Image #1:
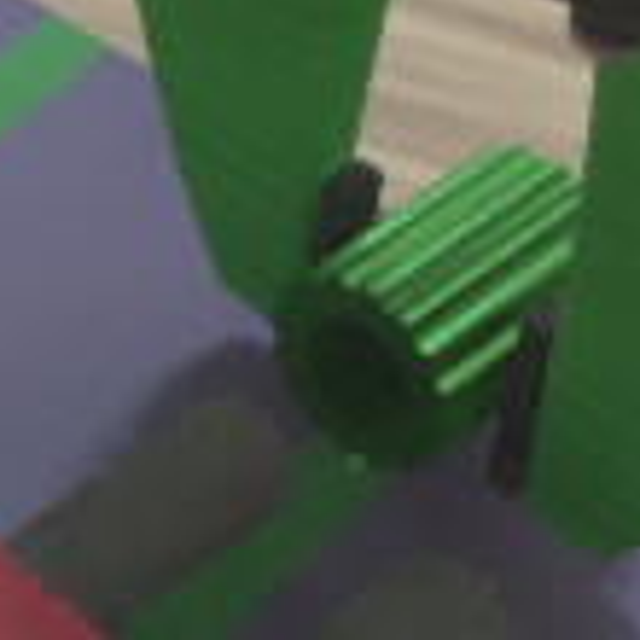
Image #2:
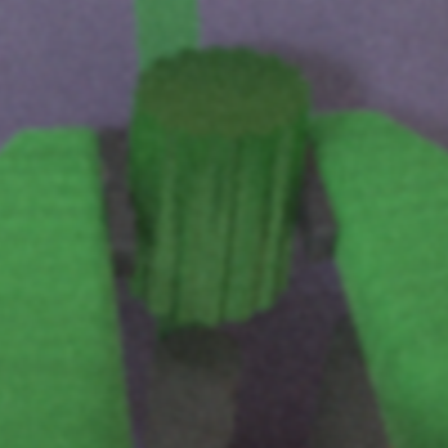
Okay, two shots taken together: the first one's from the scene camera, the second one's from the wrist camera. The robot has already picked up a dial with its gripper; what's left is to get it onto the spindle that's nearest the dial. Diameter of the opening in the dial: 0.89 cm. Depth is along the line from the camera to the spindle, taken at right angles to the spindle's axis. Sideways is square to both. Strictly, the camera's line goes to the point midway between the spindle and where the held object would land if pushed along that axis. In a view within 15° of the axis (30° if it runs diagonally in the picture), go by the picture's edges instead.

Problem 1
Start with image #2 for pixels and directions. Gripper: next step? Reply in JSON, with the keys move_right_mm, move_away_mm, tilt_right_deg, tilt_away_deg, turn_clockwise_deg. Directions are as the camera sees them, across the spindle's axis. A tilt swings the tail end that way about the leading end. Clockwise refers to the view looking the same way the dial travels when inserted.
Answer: {"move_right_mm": 0.0, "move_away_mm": 0.1, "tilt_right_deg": 0, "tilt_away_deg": 0, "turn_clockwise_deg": 0}
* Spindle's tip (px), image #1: (258, 444)
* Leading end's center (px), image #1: (356, 373)
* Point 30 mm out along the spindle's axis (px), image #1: (516, 260)
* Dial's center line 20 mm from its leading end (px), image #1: (524, 254)
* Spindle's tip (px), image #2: (198, 346)
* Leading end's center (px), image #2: (206, 272)
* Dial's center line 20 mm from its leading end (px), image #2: (220, 111)
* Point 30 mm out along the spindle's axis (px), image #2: (220, 120)
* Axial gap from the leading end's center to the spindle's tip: 11.0 mm
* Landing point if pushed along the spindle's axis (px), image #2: (198, 346)
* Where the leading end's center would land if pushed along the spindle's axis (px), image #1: (258, 443)
